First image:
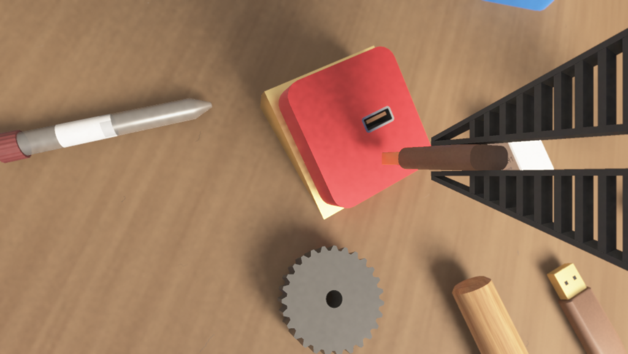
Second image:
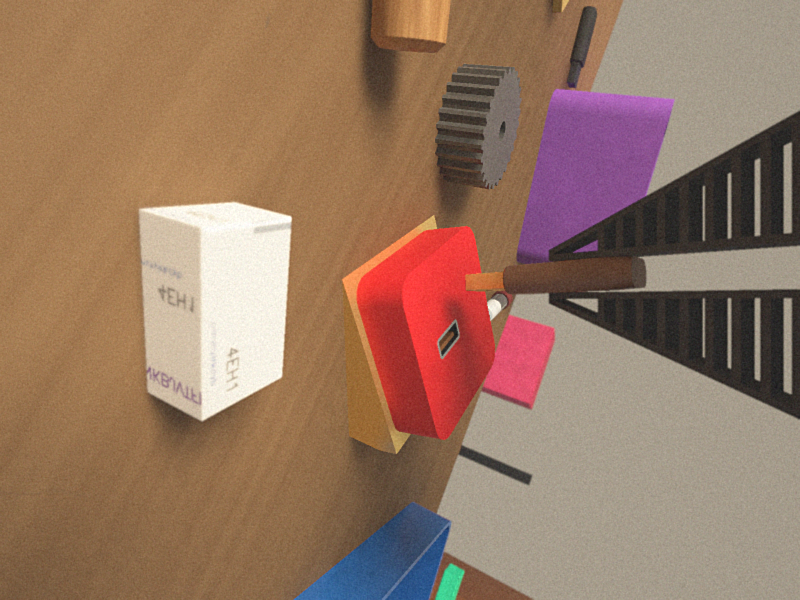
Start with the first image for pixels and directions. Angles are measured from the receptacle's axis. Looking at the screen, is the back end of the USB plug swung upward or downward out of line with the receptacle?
downward
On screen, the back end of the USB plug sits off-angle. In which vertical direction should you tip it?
Up
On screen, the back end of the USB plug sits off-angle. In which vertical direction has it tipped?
Down
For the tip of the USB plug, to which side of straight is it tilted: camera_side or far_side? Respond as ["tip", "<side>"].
["tip", "camera_side"]
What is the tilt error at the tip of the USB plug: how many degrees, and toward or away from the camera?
5° toward the camera
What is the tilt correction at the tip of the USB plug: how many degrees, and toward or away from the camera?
5° away from the camera
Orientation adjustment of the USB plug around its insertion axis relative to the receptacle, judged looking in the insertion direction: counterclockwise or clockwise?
counterclockwise
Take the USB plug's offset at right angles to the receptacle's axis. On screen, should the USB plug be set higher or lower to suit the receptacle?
higher
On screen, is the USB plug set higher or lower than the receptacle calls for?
lower
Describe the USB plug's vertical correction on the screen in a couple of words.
Move it up
